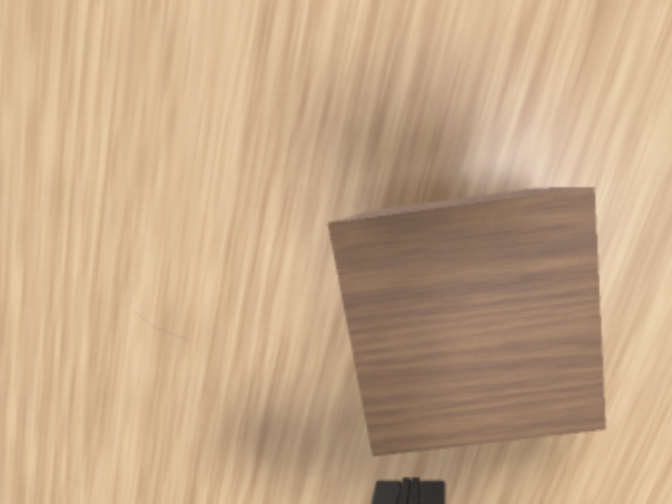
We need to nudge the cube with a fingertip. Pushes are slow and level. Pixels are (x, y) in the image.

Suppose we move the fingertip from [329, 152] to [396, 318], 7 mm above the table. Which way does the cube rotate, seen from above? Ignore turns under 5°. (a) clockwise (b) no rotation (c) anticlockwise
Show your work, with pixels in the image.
In the image, it goes mostly down.
The center of mass is at [468, 301]. Projected to the push's height, it's at [464, 286].
The push's line passes left of the center of mass.
Pushing down, left of the center of mass, turns it counterclockwise.
Answer: c
